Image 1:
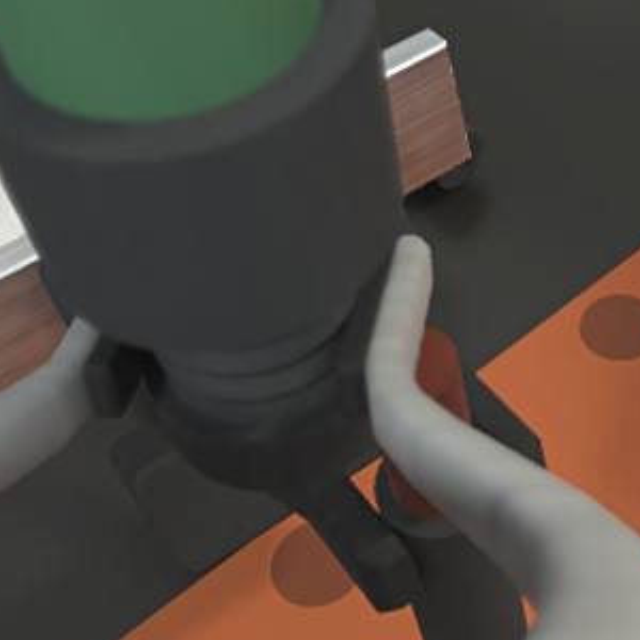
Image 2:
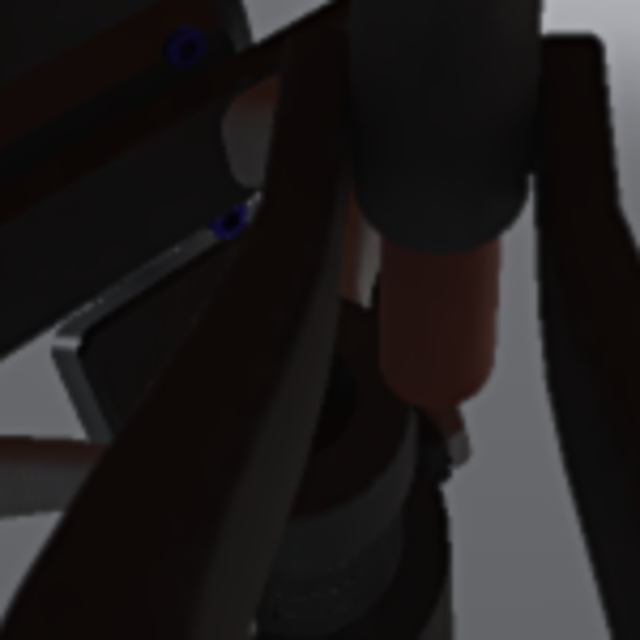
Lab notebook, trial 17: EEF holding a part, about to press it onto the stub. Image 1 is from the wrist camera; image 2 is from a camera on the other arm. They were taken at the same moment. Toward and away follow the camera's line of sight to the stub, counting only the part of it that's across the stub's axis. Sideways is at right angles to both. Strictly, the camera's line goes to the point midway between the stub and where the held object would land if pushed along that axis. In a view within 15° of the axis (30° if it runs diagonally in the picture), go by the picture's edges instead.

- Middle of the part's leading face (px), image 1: (283, 391)
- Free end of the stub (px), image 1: (407, 364)
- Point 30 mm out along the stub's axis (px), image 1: (350, 146)
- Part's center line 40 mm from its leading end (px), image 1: (175, 45)
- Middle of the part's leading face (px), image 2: (296, 398)
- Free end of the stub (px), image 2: (437, 352)
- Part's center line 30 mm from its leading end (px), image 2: (316, 576)
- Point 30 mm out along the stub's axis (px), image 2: (432, 550)
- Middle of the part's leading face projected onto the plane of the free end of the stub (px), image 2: (294, 344)
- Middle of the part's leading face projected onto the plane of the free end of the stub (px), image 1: (302, 437)
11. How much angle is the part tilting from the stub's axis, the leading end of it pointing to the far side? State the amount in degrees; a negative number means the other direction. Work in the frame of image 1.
1
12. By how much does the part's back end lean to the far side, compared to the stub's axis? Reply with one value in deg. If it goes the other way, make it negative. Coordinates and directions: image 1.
-1
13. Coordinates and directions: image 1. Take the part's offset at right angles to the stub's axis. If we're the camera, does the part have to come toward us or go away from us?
away from us
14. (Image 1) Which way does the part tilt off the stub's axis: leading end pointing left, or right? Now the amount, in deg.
Left, 3°
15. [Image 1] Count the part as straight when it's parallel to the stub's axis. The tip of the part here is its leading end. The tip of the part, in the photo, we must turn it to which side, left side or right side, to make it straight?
right
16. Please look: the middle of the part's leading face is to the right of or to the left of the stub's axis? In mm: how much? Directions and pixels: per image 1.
Left, 11.5 mm
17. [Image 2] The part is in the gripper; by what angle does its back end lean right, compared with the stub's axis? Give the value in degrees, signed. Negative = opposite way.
2
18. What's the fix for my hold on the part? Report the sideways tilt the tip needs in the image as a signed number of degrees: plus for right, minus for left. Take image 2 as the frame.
2°
